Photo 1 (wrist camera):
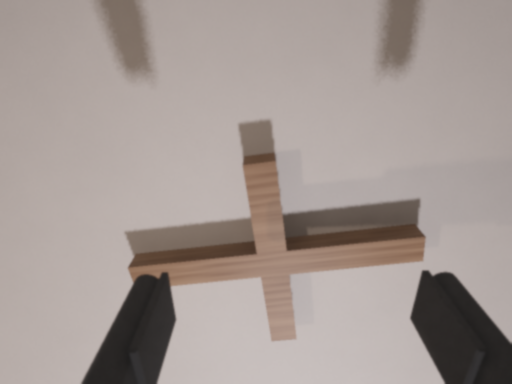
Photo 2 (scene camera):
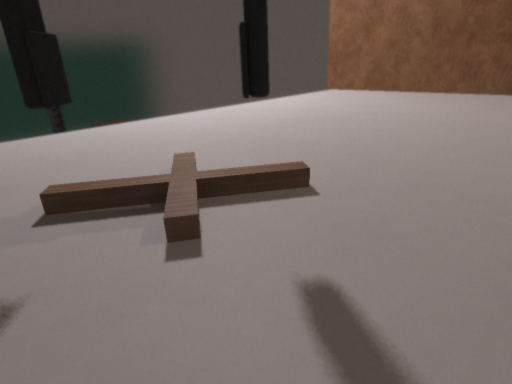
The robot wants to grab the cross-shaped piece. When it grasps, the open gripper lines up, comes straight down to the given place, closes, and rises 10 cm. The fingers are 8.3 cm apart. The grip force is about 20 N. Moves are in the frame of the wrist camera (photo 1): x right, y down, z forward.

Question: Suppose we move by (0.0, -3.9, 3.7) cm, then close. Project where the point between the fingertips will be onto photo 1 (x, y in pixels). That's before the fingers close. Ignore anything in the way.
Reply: (283, 185)

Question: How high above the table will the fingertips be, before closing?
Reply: 0.7 cm

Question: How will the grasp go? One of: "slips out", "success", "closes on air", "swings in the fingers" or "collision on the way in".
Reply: success

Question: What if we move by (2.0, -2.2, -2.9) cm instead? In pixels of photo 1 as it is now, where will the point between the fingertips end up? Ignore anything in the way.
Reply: (386, 245)

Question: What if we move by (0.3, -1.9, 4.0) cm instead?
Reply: (289, 227)

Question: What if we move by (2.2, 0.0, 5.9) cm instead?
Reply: (321, 259)

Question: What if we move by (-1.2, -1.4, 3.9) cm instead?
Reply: (256, 239)

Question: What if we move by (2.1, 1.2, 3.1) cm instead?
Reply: (331, 300)

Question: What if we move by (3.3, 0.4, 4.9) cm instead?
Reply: (347, 272)

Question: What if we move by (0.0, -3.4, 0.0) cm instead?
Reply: (293, 197)
